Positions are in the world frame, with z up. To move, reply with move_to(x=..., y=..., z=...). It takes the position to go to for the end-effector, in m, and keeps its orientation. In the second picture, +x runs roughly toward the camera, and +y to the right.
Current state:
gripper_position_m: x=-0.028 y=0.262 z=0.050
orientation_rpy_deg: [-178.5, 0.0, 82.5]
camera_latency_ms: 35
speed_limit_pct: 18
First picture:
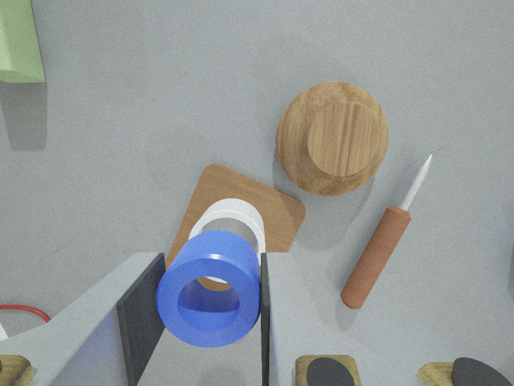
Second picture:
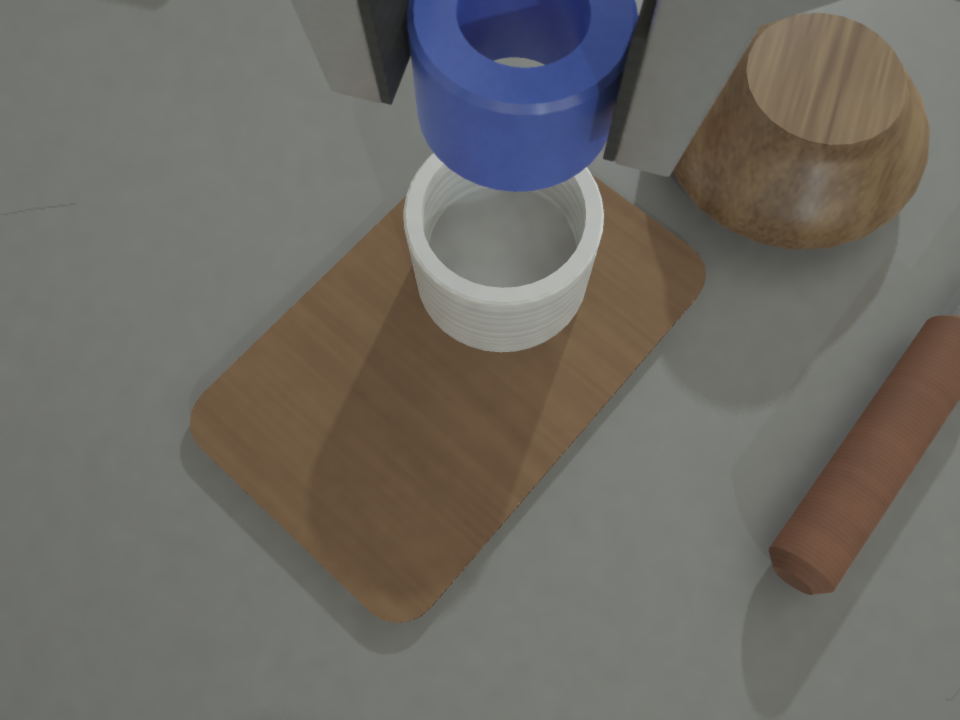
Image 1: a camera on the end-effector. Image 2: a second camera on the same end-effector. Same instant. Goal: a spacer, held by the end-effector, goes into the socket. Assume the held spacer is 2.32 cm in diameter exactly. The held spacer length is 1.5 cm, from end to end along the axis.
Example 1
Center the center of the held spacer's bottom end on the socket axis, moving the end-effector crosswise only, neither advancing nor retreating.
move_to(x=-0.025, y=0.261, z=0.050)
